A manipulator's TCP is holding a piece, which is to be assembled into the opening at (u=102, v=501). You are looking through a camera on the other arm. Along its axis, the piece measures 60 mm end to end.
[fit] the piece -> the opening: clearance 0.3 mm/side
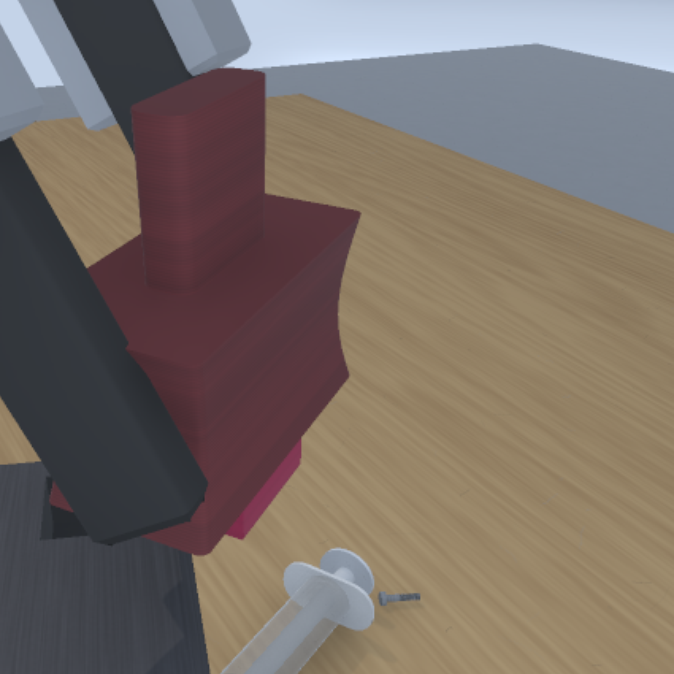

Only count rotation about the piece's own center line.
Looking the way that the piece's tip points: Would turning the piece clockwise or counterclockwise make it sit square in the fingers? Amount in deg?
Counterclockwise, 9.6°
